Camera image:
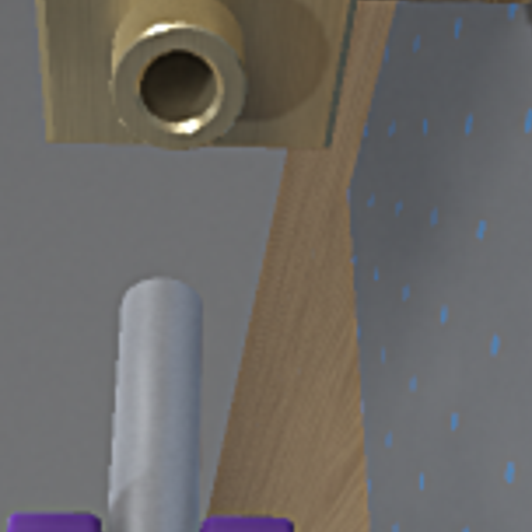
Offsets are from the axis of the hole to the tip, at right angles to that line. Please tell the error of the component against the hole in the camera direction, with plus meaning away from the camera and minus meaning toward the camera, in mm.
+2 mm
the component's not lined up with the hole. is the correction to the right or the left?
to the right
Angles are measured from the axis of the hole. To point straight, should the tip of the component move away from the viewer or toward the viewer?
away
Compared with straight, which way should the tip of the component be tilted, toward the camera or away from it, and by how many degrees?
Away from the camera, 3°
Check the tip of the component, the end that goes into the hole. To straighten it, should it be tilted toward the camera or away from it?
Away from it
